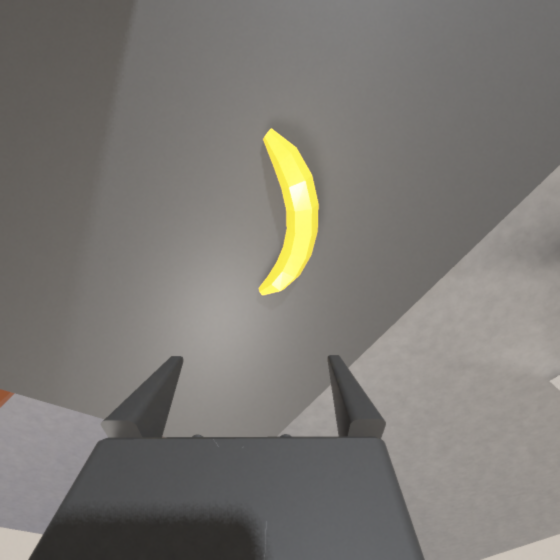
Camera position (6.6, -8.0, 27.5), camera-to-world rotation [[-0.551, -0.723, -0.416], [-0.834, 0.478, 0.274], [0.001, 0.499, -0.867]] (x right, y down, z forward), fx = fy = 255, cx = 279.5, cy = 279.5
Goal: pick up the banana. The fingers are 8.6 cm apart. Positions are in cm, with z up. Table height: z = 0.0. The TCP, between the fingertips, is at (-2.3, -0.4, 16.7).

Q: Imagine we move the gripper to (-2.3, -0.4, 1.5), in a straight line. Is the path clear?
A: No.

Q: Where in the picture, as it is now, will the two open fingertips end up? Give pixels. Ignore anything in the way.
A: (228, 254) and (305, 253)
